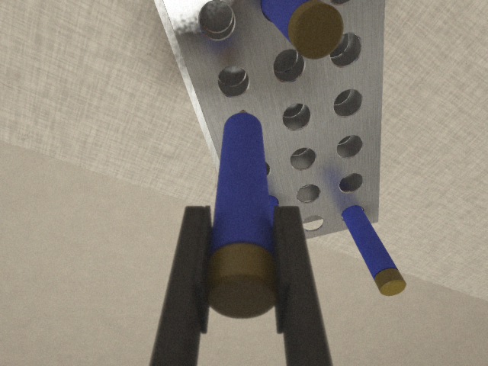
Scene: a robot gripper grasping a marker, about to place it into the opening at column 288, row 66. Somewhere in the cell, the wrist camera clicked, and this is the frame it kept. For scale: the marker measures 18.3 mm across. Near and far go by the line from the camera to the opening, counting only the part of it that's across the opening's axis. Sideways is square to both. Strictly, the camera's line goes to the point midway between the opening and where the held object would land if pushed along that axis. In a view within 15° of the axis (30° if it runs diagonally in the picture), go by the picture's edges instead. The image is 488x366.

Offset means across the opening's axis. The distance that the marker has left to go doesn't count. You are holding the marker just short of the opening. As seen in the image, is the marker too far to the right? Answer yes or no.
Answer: No
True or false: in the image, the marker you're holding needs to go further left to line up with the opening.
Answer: False
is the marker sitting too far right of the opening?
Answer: no
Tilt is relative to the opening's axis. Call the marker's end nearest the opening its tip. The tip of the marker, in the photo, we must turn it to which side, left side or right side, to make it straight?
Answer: left
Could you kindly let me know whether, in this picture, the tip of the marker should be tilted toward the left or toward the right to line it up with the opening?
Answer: The tip should be tilted toward the left.
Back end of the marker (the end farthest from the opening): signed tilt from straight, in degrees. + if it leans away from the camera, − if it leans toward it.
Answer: -3°
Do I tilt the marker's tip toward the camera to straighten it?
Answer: Yes.
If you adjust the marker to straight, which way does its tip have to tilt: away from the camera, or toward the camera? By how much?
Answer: Toward the camera, 3 degrees
